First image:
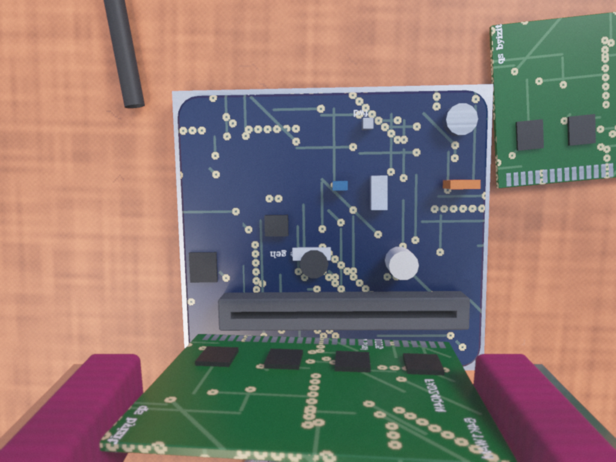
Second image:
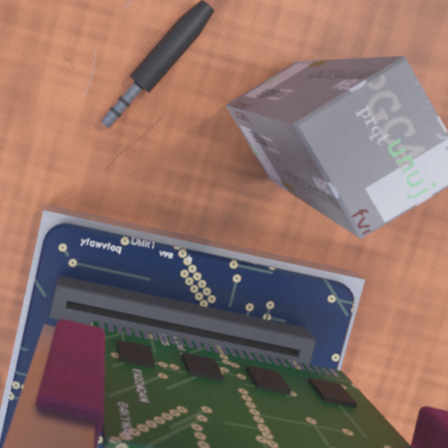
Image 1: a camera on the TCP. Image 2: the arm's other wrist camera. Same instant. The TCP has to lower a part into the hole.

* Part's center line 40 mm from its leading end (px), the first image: (303, 440)
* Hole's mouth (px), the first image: (342, 314)
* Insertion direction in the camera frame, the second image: [-0.01, -0.10, 0.99]
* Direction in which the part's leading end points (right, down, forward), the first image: [0.09, -0.13, 0.99]

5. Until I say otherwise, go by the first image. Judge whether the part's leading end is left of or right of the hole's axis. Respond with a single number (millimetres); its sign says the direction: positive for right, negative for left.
-6
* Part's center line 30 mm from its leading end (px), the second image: (260, 424)
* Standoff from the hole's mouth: 13 mm
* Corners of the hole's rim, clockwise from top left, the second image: (69, 300), (298, 349), (296, 356), (67, 308)
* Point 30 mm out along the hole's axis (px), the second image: (203, 392)
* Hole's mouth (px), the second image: (183, 329)
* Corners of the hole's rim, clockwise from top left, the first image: (232, 311), (454, 310), (454, 317), (233, 318)
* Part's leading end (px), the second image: (218, 349)

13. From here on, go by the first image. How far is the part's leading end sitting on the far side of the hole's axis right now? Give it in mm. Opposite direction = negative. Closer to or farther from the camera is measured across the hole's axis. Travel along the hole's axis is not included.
2
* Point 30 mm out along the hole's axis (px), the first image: (349, 361)

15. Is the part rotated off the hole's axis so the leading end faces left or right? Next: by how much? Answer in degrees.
Right, 4°

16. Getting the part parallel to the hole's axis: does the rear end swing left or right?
Right
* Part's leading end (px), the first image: (320, 340)
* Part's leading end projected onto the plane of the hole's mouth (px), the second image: (208, 325)
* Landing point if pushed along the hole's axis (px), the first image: (320, 323)
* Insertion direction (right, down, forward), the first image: [0.03, -0.12, 0.99]
